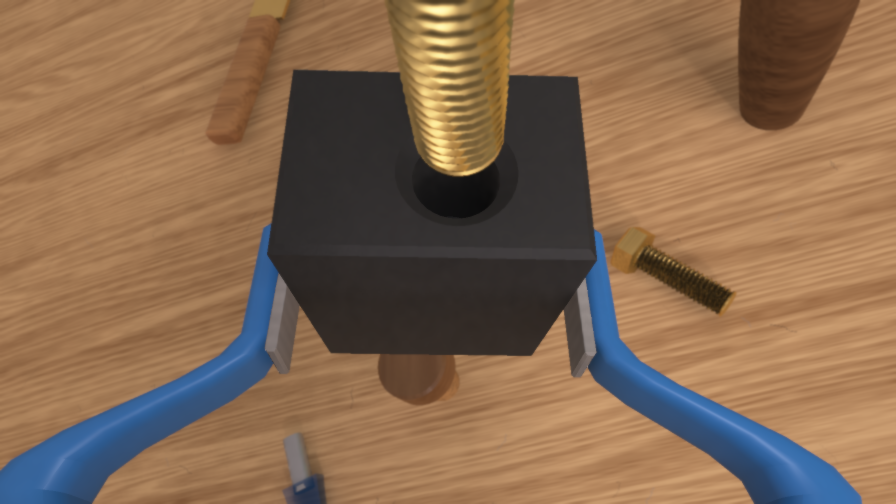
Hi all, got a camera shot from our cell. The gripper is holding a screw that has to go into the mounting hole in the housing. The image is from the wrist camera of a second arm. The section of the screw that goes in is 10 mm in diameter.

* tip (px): [459, 138]
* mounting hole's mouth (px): [456, 170]
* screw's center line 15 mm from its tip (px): [453, 49]
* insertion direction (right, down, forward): [-0.03, 0.40, 0.92]
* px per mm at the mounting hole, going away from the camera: 7.1
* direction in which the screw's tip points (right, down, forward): [0.05, 0.33, 0.94]

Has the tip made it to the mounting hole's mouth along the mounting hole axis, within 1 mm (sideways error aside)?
no
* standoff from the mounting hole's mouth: 6.8 mm
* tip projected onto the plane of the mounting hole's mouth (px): [456, 171]
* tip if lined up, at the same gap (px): [459, 138]

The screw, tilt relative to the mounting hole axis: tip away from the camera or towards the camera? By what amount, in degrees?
5° away

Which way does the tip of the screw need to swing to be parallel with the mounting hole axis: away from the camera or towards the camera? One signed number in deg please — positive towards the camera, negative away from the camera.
5
